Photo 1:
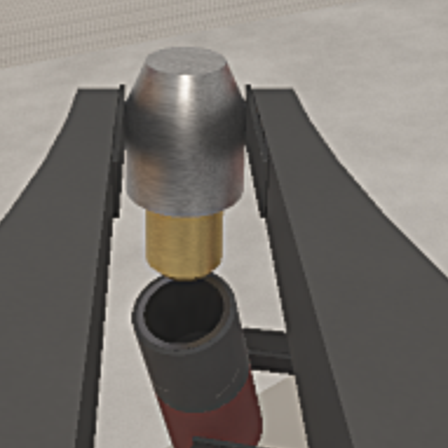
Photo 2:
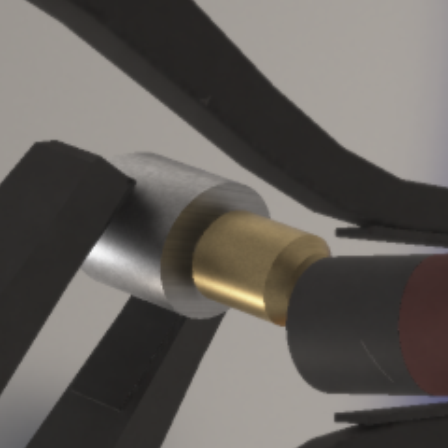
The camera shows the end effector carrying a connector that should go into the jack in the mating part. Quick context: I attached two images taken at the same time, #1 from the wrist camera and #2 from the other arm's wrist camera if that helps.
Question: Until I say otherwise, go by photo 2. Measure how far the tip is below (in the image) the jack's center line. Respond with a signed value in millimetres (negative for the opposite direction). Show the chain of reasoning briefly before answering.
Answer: Tip at [311, 285], jack at [336, 325]
Gap along the axis ≈ 4.4 mm
Pushed straight in, it lands at [341, 284]
Its miss has a component of 40.0 px up in the image
Scale that way ≈ 8.23 px/mm
Offset = 40.0 / 8.23 = 4.9 mm
Final answer: -4.9
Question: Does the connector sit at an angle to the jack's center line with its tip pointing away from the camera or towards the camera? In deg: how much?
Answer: Away, 4°
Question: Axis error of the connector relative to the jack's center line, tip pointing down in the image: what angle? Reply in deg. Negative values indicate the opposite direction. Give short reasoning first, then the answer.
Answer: Tip at [311, 285]
30 mm back along its center line: [119, 214]
If it were straight, that would be at [124, 288]
The difference has a component of 73.1 px up in the image
At about 7.63 px/mm, that's 73.1 / 7.63 = 9.6 mm
Its back end leans asin(9.6 / 30) = 19° that way, so its tip points down in the image
Final answer: 19
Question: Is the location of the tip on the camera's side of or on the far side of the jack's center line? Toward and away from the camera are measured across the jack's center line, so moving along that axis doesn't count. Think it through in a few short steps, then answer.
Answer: Photo 2: tip at [311, 285], jack at [336, 325]
Photo 1: tip at [183, 266], jack at [183, 309]
Let g be the gap along the axis, d the offset away from photo 2's camera, and s the offset downward in photo 2
s ≈ -4.9 mm
In photo 2 it looks 2.9 mm out along the axis: 0.77 g - 0.64 d - 0.02 s = 2.9
In photo 1 it looks 6.3 mm out along the axis: 0.64 g + 0.43 d - 0.64 s = 6.3
Solving: g = 4.4 mm, d = 0.9 mm
Final answer: Far side
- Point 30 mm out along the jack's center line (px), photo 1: [144, 170]
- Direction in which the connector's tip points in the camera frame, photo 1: [0.00, 0.94, 0.34]
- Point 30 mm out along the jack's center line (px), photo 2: [144, 325]
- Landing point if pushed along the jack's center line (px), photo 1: [188, 284]
